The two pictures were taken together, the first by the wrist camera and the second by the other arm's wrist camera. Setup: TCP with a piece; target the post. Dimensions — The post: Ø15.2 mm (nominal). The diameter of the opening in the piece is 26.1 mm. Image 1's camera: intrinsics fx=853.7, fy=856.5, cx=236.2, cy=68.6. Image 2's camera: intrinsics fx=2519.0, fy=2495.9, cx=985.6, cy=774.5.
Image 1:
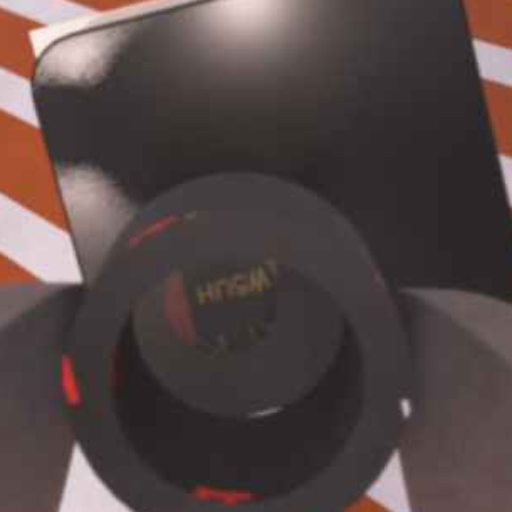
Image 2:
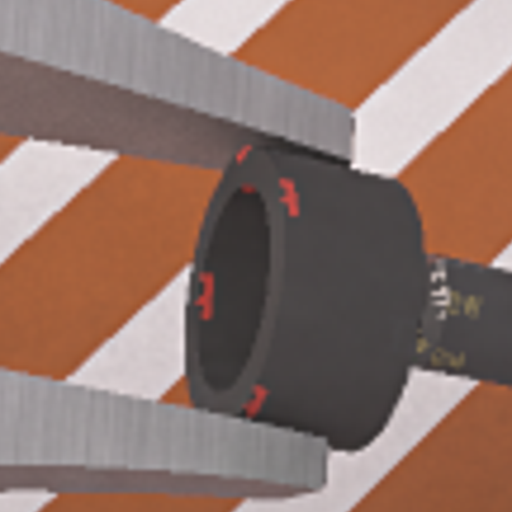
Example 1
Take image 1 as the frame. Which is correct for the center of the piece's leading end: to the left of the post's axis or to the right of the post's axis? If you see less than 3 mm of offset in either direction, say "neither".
neither
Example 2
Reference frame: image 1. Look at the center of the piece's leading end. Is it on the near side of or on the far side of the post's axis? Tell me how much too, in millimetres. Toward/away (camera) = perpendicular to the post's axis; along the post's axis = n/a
Near side, 0.8 mm
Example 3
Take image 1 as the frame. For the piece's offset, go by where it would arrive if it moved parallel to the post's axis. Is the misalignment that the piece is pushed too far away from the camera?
No
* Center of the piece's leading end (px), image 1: x=238, y=315
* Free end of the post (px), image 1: x=221, y=304
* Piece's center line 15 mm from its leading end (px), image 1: x=237, y=368
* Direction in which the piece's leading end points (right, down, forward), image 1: [0.01, -0.09, 1.00]
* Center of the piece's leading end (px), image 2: x=369, y=316
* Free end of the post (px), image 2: x=408, y=308
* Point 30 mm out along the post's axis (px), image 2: x=179, y=261
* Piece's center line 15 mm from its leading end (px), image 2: x=255, y=293
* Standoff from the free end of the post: 5.4 mm
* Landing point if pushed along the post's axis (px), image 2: x=409, y=324
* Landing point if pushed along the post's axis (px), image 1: x=238, y=299
